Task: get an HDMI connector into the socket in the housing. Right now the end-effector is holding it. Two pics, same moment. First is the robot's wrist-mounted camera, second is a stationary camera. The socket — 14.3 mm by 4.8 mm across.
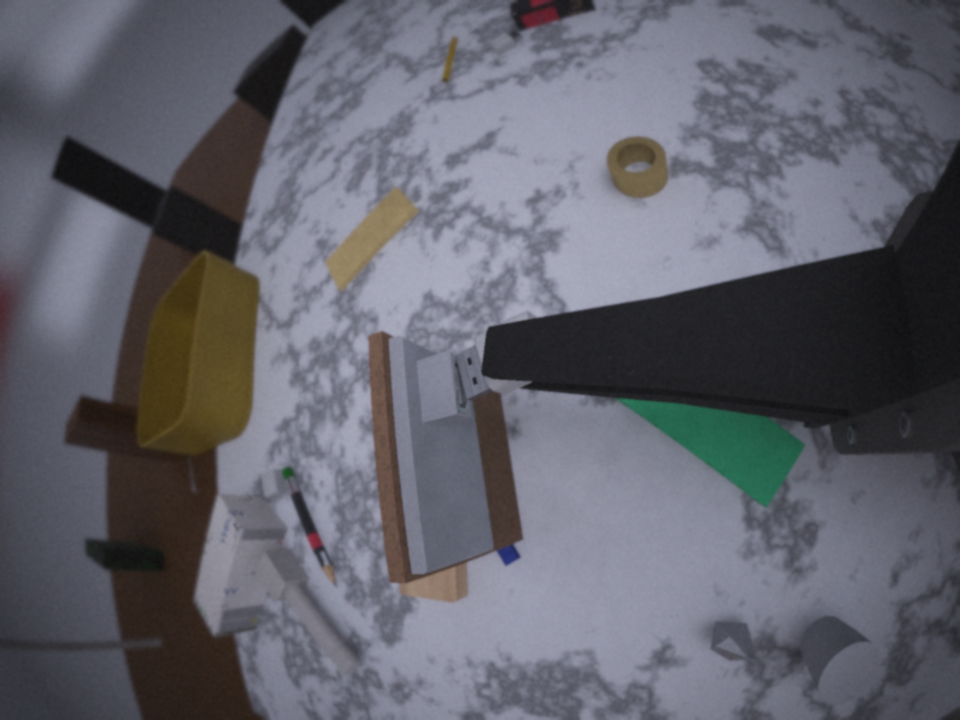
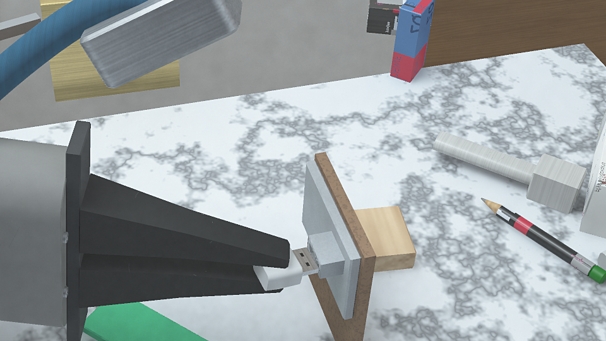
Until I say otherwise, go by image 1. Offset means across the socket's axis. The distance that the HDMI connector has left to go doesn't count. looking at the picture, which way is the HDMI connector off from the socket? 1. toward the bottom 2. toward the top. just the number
2
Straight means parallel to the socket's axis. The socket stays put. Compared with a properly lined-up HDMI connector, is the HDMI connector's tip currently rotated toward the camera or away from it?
The tip is rotated 3° away from the camera.
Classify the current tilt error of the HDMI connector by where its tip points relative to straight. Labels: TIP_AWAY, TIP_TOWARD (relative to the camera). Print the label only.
TIP_AWAY
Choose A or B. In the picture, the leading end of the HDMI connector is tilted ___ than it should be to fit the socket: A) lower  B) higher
A
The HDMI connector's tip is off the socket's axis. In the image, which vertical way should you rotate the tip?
Up
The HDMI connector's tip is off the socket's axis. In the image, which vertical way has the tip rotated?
Down
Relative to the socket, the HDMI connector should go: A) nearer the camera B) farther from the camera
A
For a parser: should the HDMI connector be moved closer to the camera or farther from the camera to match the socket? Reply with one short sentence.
It should be moved closer to the camera.
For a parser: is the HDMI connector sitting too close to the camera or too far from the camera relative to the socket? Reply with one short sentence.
It is too far from the camera.
